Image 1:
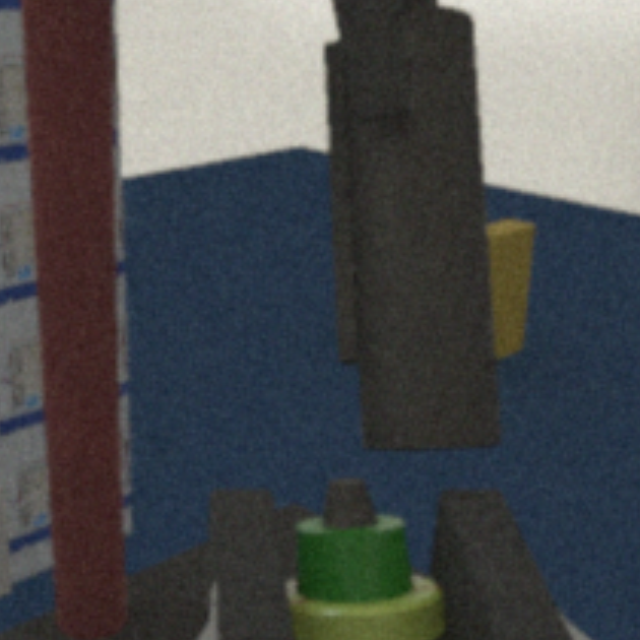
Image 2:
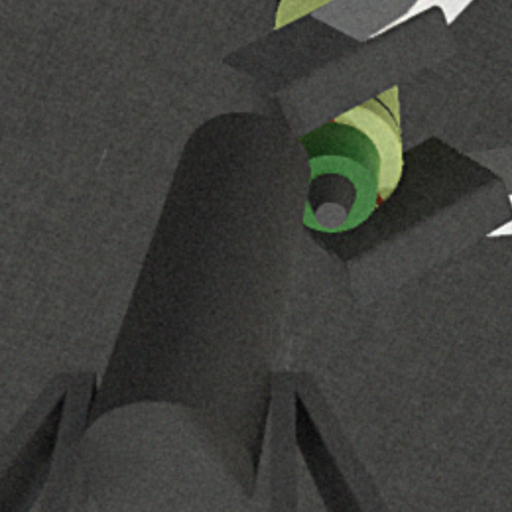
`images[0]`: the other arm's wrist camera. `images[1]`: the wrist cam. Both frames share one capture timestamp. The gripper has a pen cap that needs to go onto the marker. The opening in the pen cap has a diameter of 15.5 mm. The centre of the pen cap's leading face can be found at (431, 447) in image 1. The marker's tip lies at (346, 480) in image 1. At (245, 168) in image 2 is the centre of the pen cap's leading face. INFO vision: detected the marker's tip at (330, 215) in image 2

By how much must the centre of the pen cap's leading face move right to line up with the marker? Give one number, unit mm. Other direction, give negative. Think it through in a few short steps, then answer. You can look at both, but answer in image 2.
Leading end at (245, 168), marker at (330, 215)
Gap along the axis ≈ 2.5 mm
Pushed straight on, it lands at (247, 158)
Its miss has a component of 87.5 px left
Scale that way ≈ 7.4 px/mm
Offset = 87.5 / 7.4 = 11.8 mm
Final answer: 11.8
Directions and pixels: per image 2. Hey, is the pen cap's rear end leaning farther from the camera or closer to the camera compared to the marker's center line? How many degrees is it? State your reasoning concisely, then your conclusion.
If it were straight, the pen cap would be seen about 33° from end-on
It's seen about 33° from end-on
Its rear end leans 33 - 33 = 0°
Final answer: 0°
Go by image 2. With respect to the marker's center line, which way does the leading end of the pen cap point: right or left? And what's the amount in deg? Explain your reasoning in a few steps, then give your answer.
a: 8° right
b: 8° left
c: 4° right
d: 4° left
Leading end at (245, 168)
50 mm back along its center line: (175, 432)
If it were straight, that would be at (213, 438)
The difference has a component of 37.3 px left
At about 10.06 px/mm, that's 37.3 / 10.06 = 3.7 mm
Its rear end leans asin(3.7 / 50) = 4° that way, so its leading end points right
Final answer: c
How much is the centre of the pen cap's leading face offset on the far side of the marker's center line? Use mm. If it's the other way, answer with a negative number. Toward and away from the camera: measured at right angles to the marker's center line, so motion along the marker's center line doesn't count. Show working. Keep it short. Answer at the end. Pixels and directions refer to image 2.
Image 2: leading end at (245, 168), marker at (330, 215)
Image 1: leading end at (431, 447), marker at (346, 480)
Let g be the gap along the axis, d the offset away from image 2's camera, and s the offset to the right in image 2
s ≈ -11.8 mm
In image 2 it looks -5.9 mm out along the axis: 0.56 g + 0.83 d + 0.05 s = -5.9
In image 1 it looks 3.7 mm out along the axis: 0.99 g + 0.04 d - 0.13 s = 3.7
Solving: g = 2.5 mm, d = -8.1 mm
Final answer: -8.1
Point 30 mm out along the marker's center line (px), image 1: (328, 234)
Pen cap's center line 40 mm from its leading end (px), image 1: (413, 141)
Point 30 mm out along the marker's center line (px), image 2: (328, 361)
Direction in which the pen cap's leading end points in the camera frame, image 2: [0.12, -0.45, 0.88]
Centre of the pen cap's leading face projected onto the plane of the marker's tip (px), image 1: (432, 466)
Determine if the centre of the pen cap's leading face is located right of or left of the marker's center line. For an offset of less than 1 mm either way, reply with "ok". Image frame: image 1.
Right
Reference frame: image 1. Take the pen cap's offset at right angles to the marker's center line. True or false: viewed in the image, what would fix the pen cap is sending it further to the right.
False
